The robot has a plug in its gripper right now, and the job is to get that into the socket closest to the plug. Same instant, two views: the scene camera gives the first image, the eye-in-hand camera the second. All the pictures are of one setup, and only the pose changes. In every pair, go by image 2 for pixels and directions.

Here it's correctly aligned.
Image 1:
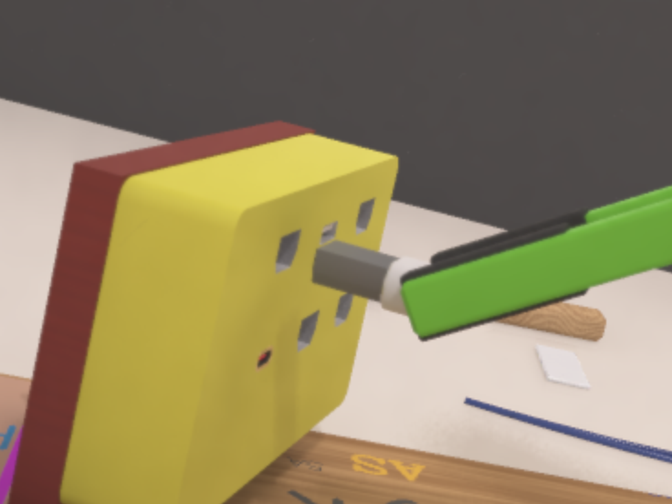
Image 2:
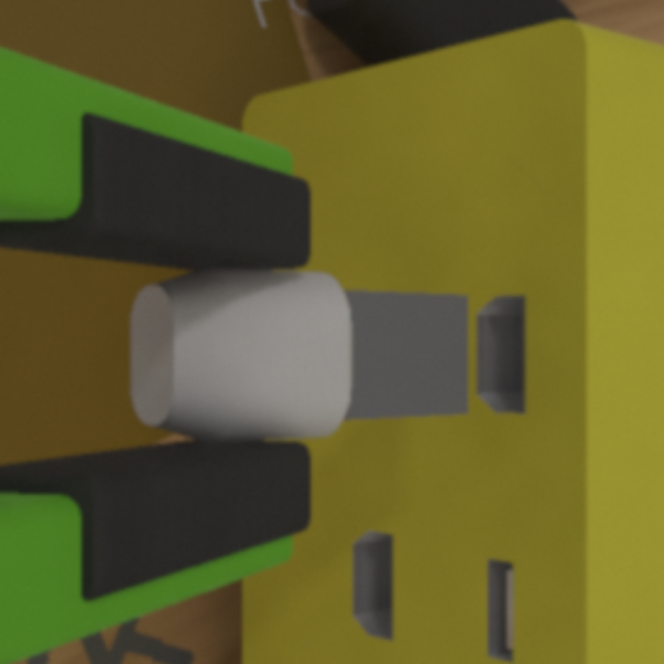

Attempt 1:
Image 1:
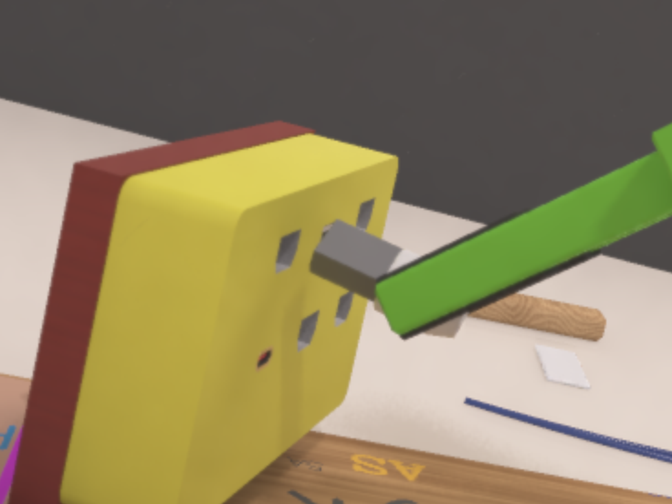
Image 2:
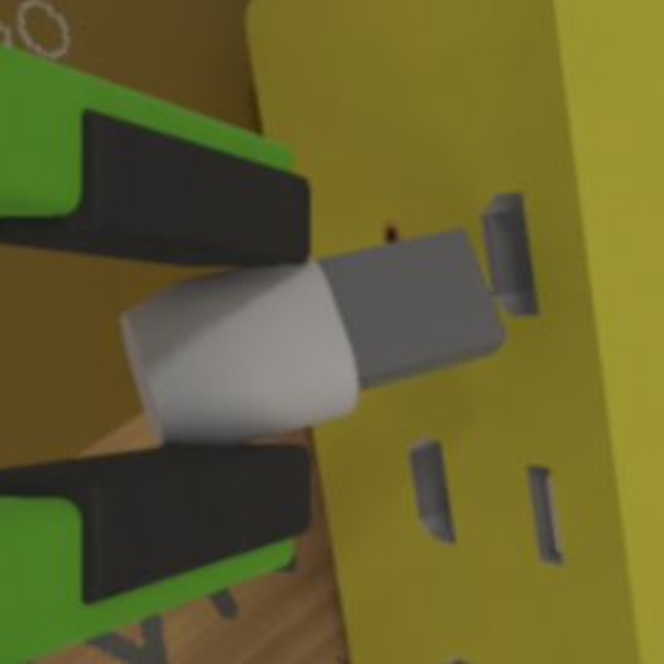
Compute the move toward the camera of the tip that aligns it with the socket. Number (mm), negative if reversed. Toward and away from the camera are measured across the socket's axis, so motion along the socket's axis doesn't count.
-1.9
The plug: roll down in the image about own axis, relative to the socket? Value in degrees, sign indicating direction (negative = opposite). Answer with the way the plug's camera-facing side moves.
-25
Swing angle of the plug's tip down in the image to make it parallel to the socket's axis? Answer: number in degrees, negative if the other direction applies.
3
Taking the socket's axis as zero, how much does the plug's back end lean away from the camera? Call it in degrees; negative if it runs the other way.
10
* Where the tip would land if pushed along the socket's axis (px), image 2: [523, 287]
